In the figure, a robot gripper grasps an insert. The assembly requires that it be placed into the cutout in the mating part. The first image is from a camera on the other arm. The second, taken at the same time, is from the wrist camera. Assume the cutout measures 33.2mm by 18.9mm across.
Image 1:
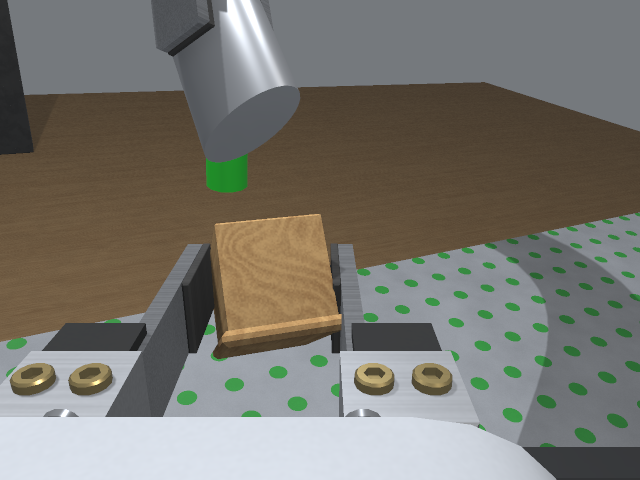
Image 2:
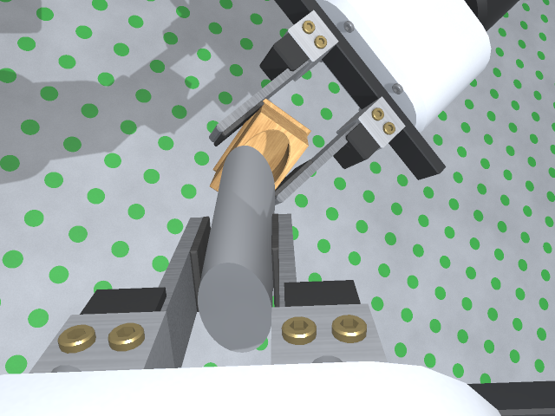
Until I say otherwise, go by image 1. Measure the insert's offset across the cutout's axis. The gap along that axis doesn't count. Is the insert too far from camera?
No
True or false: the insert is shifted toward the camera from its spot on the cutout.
True
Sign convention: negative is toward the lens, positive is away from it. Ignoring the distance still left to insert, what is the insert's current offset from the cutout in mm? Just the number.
-0.7
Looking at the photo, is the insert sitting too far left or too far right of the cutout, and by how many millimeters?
Too far right, 2.6 mm
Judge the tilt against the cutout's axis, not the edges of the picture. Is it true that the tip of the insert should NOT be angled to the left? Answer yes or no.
no
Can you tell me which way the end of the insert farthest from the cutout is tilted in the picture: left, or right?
Left
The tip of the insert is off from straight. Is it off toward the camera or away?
toward
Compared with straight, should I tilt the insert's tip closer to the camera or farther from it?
Farther from the camera.
